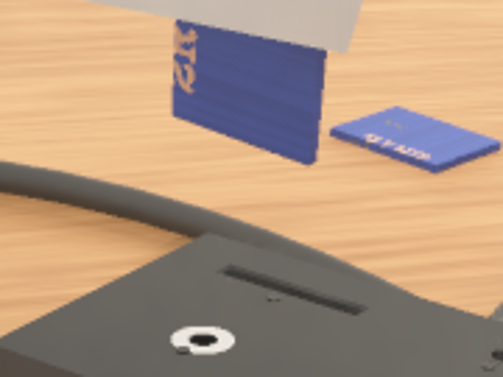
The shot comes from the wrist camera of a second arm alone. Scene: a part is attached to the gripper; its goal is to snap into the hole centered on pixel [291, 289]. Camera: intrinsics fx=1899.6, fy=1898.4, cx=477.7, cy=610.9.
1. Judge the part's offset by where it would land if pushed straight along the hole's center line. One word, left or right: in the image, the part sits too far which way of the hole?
left
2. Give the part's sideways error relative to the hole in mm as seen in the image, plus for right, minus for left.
-8 mm
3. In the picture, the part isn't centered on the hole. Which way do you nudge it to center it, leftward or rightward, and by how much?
Rightward, 8 mm
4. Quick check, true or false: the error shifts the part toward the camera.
True
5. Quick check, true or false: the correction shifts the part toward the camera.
False
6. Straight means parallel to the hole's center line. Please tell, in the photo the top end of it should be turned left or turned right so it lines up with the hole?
left
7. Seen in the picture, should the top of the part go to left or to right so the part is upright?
left
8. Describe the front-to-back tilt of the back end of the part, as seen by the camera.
Leaning toward the camera
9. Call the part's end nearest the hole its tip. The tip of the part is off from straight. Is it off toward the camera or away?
away
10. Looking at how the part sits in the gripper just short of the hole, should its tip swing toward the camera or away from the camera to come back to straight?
Its tip should swing 3° toward the camera.
